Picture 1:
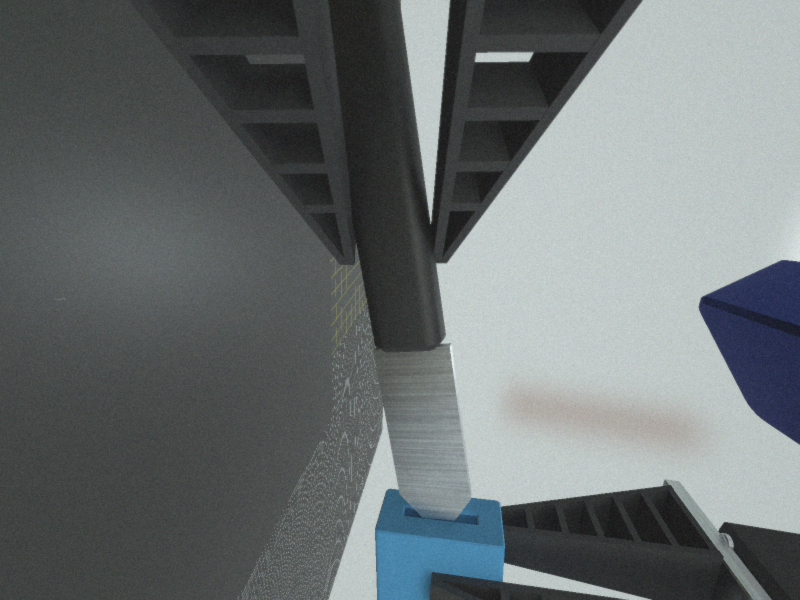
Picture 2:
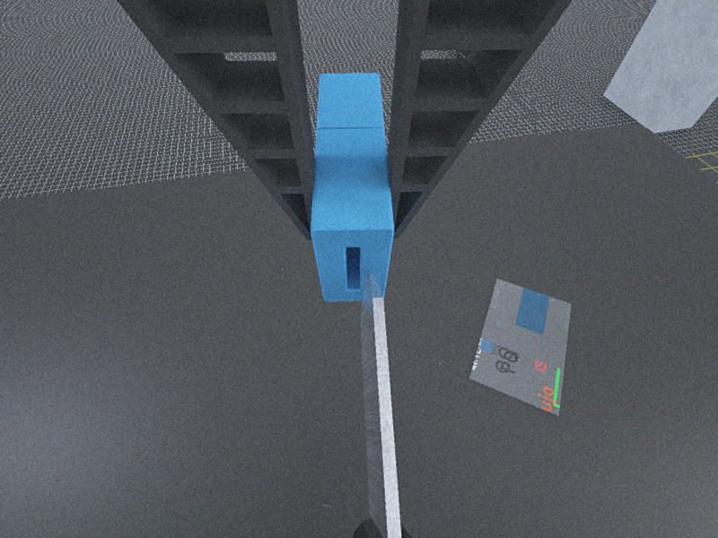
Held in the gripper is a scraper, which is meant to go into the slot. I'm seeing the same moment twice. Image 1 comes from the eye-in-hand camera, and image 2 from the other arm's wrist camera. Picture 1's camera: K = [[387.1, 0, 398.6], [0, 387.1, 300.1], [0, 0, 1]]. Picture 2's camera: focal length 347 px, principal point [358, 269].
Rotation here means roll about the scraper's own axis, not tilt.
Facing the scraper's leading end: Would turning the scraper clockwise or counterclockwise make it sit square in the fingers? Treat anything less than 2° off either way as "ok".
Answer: clockwise

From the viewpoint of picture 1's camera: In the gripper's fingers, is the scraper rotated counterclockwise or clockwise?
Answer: clockwise

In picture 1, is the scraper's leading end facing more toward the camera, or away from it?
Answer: away

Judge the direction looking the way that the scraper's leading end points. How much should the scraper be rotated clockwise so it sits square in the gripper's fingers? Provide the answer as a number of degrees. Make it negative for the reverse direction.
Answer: -18

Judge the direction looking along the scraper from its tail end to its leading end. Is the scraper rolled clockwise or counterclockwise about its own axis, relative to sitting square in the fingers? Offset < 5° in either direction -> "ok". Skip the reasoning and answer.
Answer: clockwise
